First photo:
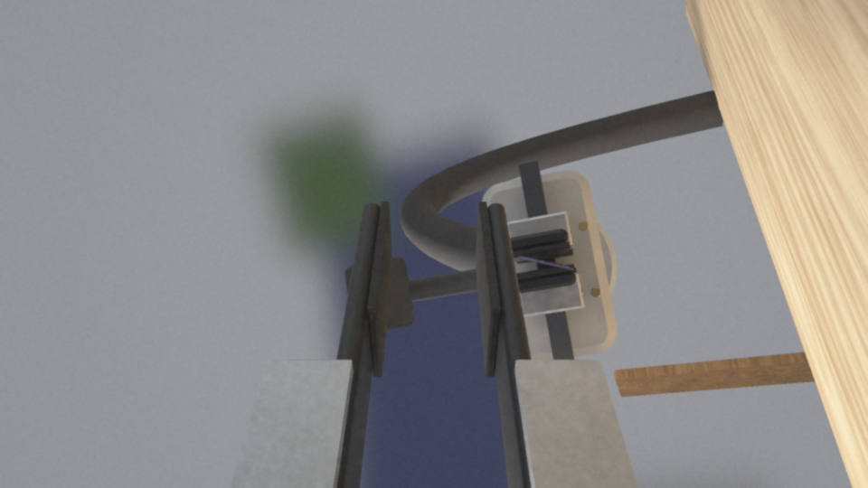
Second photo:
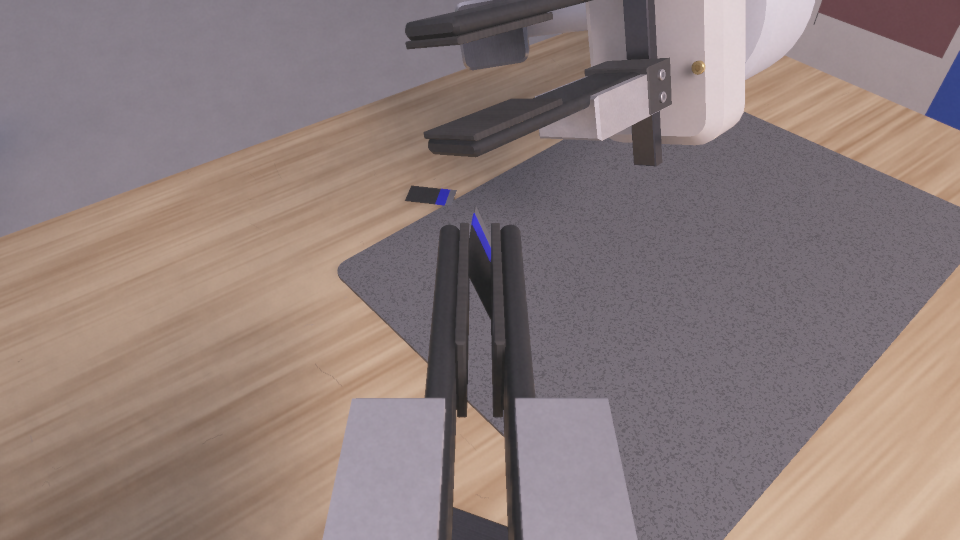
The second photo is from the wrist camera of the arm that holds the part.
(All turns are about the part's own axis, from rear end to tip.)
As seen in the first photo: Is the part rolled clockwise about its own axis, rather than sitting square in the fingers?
yes

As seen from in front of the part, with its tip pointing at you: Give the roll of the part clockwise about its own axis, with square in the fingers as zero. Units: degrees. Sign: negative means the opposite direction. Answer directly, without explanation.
23

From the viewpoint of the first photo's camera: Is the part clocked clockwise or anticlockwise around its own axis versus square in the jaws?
clockwise

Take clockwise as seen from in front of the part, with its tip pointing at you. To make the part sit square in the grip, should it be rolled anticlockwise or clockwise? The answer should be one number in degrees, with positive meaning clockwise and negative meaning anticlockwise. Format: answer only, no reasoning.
-23
